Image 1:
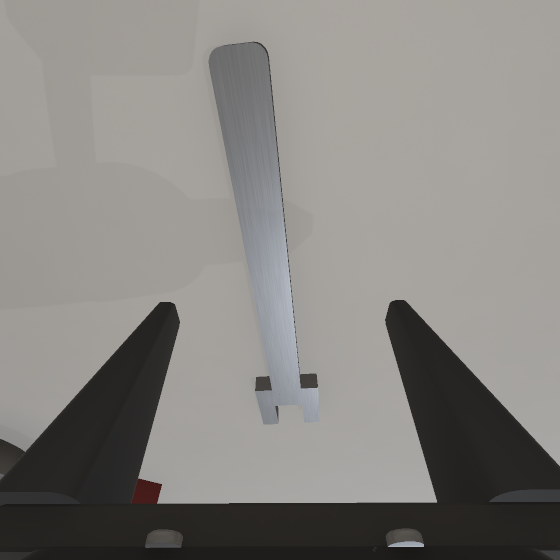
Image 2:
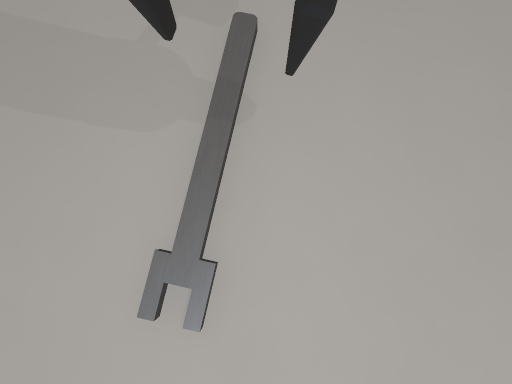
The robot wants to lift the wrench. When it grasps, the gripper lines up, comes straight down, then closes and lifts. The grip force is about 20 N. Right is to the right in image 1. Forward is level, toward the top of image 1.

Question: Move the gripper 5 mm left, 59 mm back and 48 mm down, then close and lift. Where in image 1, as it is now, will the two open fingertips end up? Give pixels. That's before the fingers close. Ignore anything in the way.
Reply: (212, 331) and (332, 330)

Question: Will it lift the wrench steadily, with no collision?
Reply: No.
